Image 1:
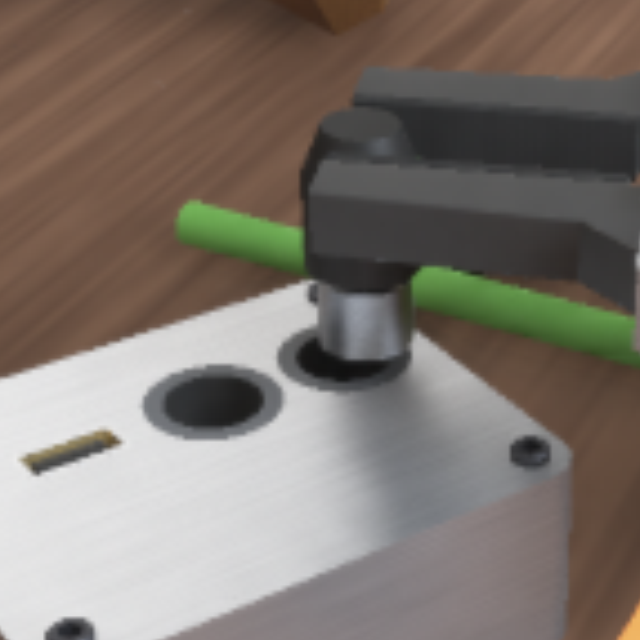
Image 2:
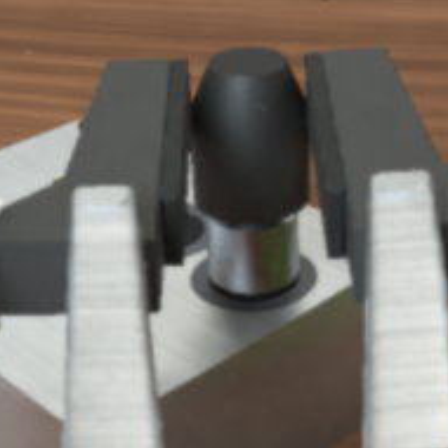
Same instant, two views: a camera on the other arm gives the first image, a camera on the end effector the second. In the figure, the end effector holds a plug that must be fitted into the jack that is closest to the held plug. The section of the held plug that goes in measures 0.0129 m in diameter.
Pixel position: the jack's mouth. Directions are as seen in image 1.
x=344, y=356
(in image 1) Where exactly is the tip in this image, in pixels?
x=366, y=348
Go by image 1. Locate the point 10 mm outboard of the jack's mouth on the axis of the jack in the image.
x=342, y=294
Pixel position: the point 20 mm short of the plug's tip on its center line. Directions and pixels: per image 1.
x=363, y=221
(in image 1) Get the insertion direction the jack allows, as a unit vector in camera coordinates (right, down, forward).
[-0.06, 0.85, 0.53]
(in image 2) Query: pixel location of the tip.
x=254, y=280
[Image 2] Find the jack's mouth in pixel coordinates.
x=253, y=277
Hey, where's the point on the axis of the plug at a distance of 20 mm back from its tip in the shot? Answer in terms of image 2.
x=250, y=158
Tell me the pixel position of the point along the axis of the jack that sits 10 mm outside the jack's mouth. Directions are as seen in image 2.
x=251, y=218
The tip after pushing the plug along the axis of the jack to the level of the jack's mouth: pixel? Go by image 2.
x=254, y=288
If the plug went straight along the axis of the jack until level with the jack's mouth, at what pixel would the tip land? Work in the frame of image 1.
x=366, y=357
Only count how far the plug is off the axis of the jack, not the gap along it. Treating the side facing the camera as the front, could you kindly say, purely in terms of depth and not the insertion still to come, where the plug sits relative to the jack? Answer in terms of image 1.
In front of it
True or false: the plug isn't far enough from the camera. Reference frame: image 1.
True
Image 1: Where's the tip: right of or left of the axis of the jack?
Right
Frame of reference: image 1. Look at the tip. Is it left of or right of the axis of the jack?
Right
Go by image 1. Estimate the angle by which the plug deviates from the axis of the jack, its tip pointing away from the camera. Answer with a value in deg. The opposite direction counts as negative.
-1
